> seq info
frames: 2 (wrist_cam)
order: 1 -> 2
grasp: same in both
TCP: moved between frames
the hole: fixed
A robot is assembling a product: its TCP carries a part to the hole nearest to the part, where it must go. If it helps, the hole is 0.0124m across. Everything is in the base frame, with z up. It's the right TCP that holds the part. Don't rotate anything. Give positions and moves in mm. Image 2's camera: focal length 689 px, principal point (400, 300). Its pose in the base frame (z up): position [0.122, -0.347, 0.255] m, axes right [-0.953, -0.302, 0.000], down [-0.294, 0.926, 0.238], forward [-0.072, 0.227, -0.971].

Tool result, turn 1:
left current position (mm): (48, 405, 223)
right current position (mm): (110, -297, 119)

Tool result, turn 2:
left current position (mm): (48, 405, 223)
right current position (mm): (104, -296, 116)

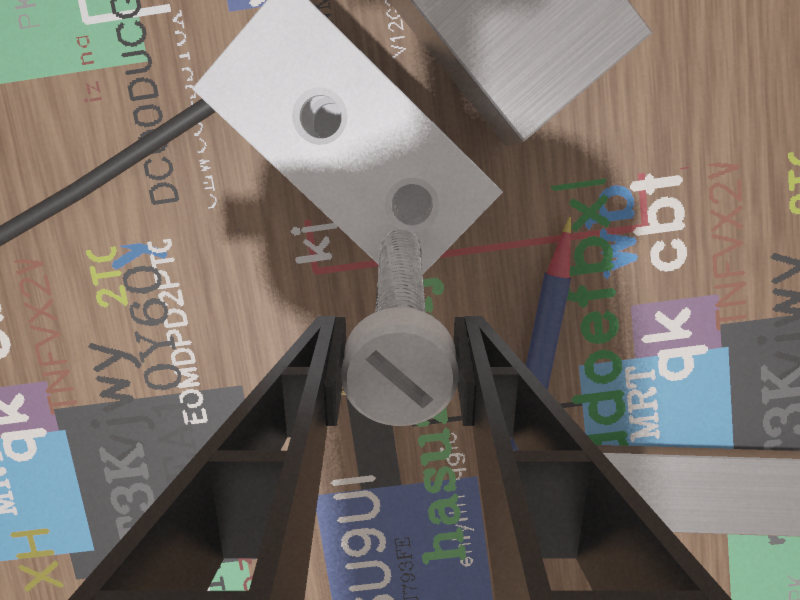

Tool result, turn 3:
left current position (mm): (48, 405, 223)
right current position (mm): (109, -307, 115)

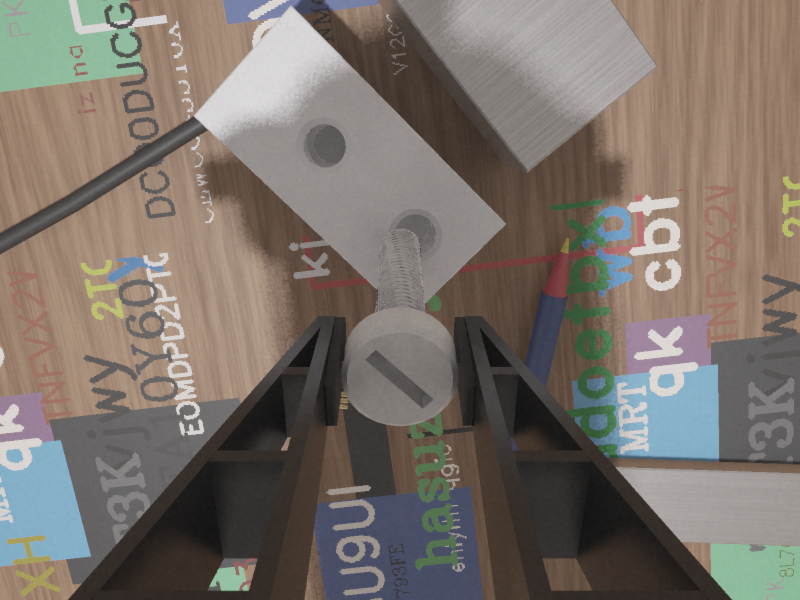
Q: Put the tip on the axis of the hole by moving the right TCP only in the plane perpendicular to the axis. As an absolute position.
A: (106, -311, 115)
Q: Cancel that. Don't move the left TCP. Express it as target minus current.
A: (0, 0, 0)
